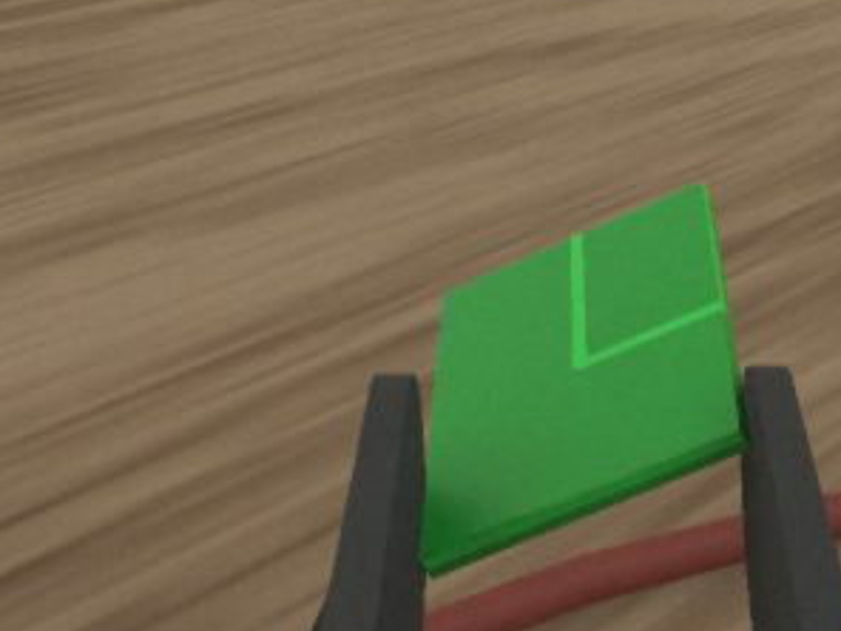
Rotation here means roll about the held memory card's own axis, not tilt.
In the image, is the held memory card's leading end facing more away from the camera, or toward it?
away

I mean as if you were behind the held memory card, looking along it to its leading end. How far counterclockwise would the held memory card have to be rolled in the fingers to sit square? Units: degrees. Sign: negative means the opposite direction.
-25.2
